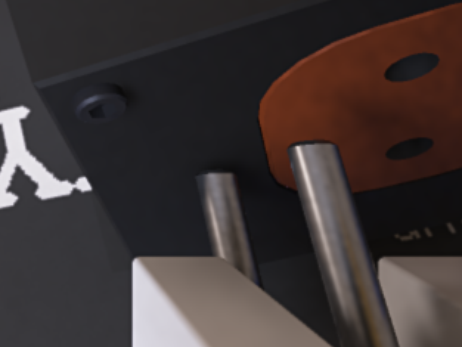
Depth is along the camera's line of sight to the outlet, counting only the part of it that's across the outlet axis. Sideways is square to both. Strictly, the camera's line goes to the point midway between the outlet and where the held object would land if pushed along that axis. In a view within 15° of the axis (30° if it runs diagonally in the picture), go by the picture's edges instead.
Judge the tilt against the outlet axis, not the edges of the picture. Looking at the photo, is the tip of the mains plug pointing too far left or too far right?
It's pointing too far right.
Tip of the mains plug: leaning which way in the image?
Right
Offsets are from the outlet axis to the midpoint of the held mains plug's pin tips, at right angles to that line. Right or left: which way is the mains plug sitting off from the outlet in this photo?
left
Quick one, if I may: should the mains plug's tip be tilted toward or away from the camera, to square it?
Away
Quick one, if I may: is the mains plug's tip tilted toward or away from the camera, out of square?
Toward
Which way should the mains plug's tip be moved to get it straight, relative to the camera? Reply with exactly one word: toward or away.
away
